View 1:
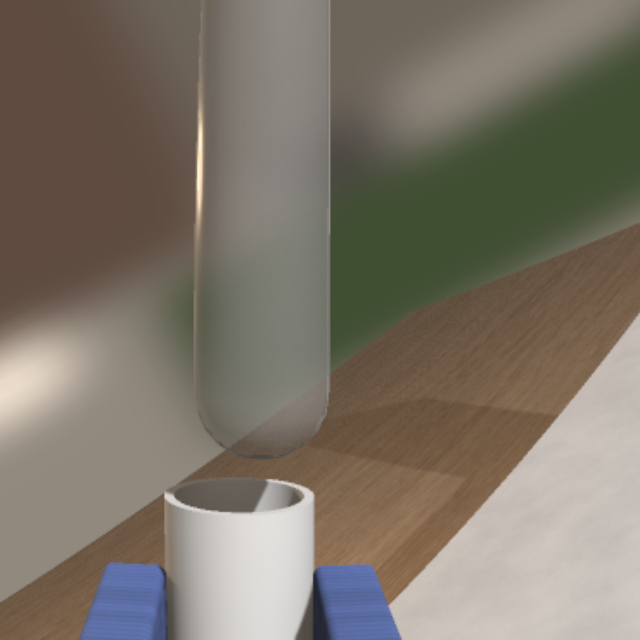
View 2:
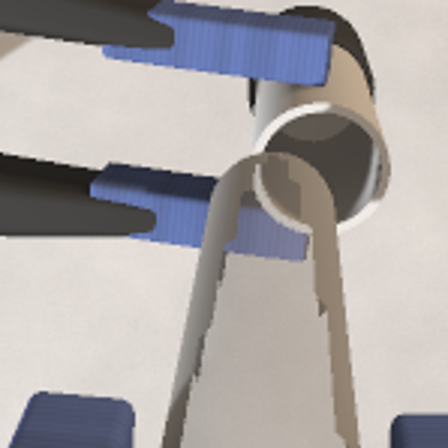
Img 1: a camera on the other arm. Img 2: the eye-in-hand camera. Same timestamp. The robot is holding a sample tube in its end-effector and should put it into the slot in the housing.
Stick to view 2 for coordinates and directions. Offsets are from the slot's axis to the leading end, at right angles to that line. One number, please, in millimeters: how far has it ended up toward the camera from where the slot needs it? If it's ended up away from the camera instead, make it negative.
-1.8 mm

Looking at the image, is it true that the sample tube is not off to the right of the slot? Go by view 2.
Yes

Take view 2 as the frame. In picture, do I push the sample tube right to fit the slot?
Yes
